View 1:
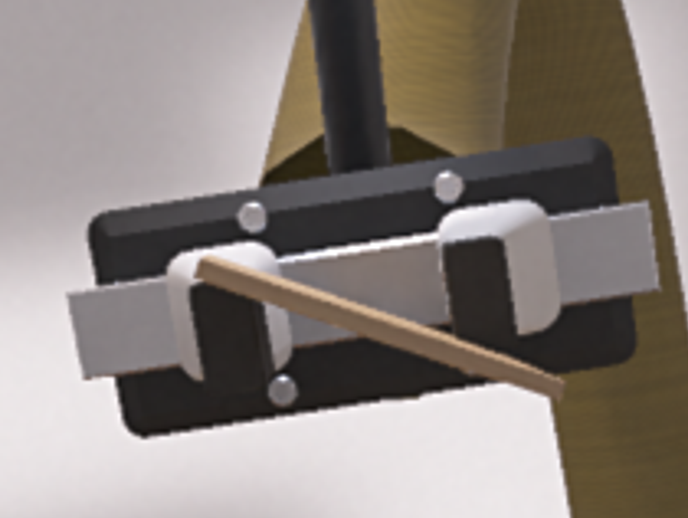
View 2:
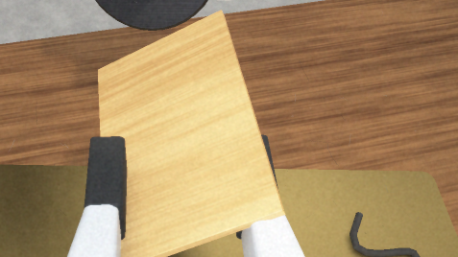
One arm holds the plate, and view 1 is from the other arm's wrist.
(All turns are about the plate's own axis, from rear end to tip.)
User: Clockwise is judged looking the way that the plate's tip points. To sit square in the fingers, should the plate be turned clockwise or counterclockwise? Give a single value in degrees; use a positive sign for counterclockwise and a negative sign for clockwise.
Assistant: -28
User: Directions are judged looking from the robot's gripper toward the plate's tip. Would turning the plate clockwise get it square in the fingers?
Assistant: yes
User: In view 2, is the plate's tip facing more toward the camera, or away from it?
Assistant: away
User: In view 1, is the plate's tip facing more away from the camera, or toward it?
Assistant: toward
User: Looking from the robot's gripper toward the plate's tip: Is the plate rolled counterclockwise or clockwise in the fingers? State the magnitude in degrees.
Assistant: counterclockwise, 28 degrees
